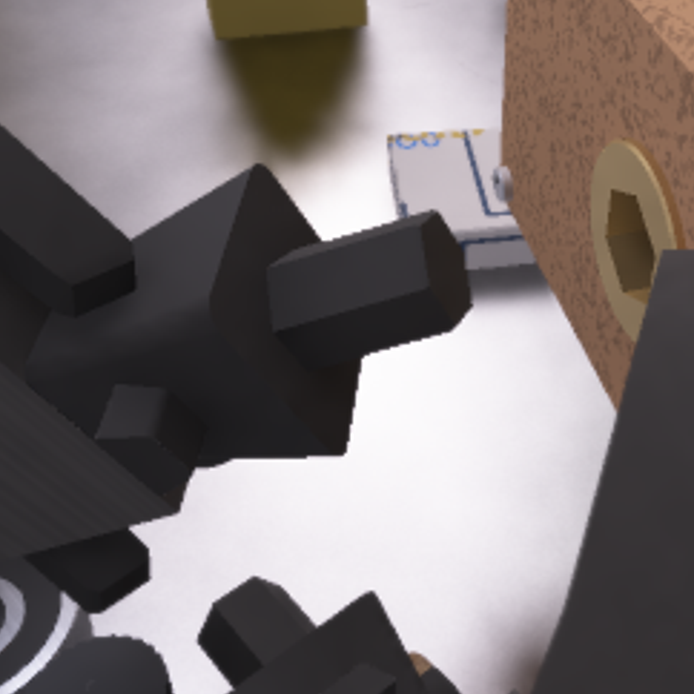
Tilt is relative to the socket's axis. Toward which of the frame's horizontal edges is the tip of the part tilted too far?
Toward the top edge
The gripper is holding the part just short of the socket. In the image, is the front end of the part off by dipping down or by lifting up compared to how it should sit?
up
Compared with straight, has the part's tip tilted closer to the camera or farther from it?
Closer to the camera.
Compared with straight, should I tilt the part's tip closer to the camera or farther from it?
Farther from the camera.
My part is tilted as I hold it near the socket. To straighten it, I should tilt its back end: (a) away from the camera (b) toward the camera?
b
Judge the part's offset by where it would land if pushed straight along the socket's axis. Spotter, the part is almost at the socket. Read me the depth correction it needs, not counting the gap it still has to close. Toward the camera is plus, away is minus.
+3 mm
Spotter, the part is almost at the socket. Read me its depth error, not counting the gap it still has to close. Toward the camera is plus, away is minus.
-3 mm
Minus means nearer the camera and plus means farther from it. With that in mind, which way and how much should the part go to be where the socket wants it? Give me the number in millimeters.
-3 mm
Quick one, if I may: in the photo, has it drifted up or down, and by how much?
Up, 2 mm
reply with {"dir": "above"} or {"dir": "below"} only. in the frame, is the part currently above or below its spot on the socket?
{"dir": "above"}
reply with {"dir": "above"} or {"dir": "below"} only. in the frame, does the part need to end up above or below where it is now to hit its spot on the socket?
{"dir": "below"}
